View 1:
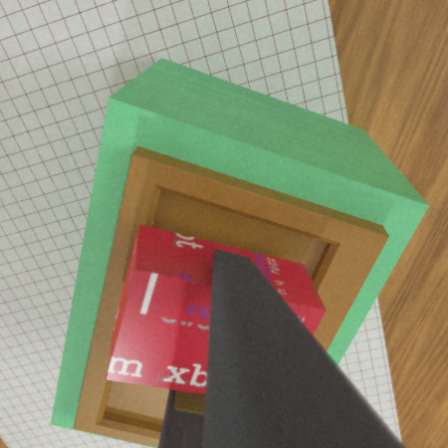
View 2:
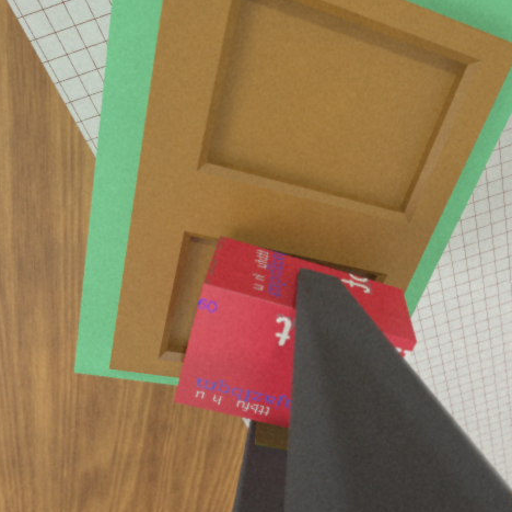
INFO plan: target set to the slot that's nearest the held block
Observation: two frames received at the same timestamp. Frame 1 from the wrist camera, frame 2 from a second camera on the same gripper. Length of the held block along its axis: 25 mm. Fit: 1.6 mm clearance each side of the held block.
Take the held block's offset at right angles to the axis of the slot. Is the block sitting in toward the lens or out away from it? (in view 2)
in

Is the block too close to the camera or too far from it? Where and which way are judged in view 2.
Too close

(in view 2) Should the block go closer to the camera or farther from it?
Farther

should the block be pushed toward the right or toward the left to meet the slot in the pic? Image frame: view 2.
toward the left

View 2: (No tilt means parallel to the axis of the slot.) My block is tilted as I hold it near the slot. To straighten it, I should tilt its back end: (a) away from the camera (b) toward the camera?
a

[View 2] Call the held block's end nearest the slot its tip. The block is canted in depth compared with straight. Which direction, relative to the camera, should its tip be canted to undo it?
Toward the camera

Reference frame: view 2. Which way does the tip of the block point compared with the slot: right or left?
Right

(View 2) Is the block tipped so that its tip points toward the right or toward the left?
Its tip points toward the right.

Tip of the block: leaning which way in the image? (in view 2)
Right
